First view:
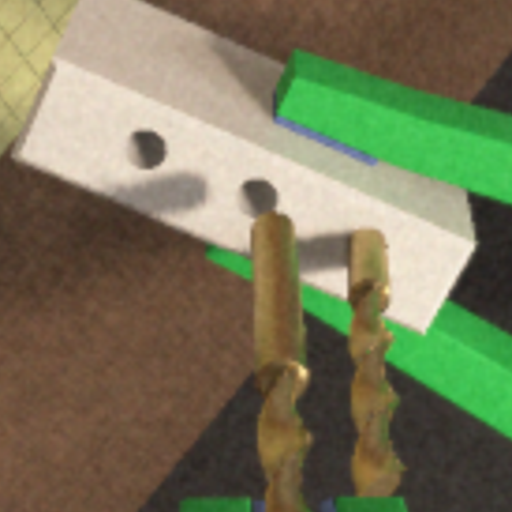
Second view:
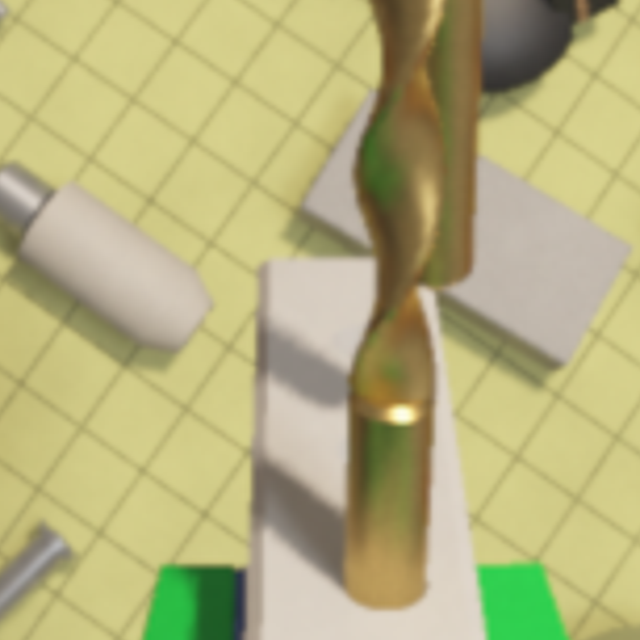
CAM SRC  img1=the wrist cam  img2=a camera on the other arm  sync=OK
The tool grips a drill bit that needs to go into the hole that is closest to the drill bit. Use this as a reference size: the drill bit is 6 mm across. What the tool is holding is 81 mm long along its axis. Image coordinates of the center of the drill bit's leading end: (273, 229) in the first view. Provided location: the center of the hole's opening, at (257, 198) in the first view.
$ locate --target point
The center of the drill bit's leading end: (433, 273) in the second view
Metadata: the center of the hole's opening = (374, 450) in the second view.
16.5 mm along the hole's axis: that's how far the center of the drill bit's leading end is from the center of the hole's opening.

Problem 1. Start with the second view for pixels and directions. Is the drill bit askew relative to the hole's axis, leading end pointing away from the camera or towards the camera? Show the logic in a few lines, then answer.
If it were straight, the drill bit would be seen about 63° from end-on
It's seen about 59° from end-on
Its rear end leans 63 - 59 = 4° towards the camera, so its leading end points away from the camera
Answer: away
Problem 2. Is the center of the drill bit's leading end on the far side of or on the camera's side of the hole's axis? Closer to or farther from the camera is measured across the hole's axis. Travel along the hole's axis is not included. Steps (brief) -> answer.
The second view: leading end at (433, 273), hole at (374, 450)
The first view: leading end at (273, 229), hole at (257, 198)
Let g be the gap along the axis, d the offset away from the second view's camera, and s the offset to the right in the second view
s ≈ 4.0 mm
In the second view it looks 13.3 mm out along the axis: 0.84 g + 0.55 d - 0.01 s = 13.3
In the first view it looks 2.5 mm across the axis (right is positive): -0.91 d + 0.42 s = 2.5
Solving: g = 16.5 mm, d = -0.9 mm
Answer: camera's side
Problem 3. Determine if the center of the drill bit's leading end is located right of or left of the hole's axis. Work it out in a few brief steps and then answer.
Leading end at (433, 273), hole at (374, 450)
Gap along the axis ≈ 16.5 mm
Pushed straight in, it lands at (425, 458)
Its miss has a component of 50.4 px right
Scale that way ≈ 12.53 px/mm
Offset = 50.4 / 12.53 = 4.0 mm
Answer: right
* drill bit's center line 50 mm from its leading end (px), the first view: (286, 457)
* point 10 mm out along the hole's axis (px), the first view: (254, 229)
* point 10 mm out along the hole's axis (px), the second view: (378, 341)
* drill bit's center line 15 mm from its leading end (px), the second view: (438, 90)
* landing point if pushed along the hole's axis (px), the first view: (276, 178)
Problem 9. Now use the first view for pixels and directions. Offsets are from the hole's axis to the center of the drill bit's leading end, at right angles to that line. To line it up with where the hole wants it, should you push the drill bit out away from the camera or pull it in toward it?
Push out
